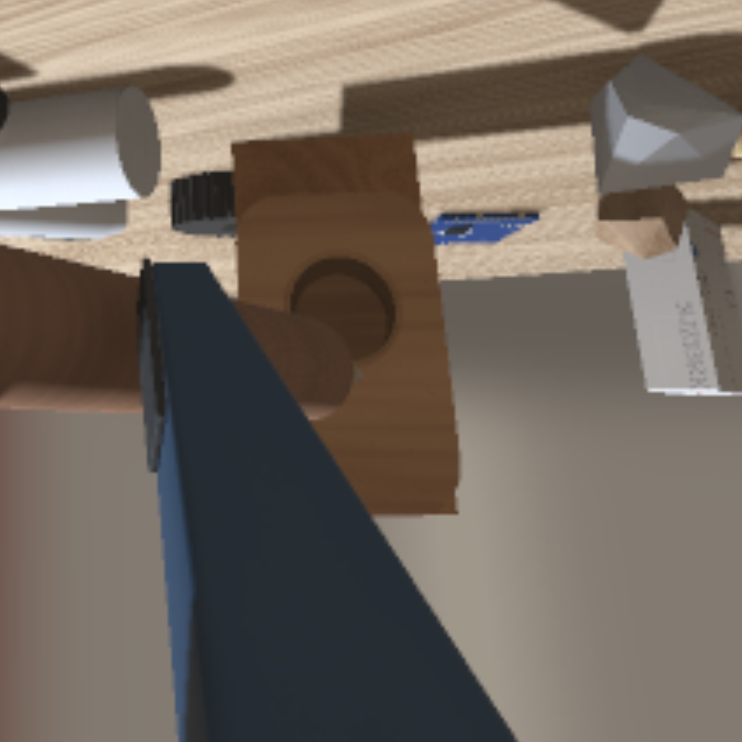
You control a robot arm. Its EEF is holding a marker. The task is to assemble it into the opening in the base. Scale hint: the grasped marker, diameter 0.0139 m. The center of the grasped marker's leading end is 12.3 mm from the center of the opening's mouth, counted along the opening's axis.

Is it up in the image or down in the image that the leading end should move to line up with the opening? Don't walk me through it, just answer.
Up
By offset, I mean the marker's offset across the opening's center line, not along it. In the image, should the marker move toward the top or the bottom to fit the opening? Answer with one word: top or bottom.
top
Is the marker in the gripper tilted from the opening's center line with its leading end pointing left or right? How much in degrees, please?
19° right
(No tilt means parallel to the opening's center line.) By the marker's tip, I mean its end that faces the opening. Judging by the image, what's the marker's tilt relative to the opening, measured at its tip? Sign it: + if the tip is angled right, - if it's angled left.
19°
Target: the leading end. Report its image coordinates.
[357, 375]
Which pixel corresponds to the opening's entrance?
[342, 307]
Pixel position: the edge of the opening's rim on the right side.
[395, 306]
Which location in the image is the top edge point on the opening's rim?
[337, 255]
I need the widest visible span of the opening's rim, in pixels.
109
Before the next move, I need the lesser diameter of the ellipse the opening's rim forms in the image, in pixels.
101
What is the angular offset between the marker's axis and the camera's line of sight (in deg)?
18
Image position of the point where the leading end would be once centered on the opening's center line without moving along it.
[343, 301]
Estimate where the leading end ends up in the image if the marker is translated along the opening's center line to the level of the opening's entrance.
[355, 377]
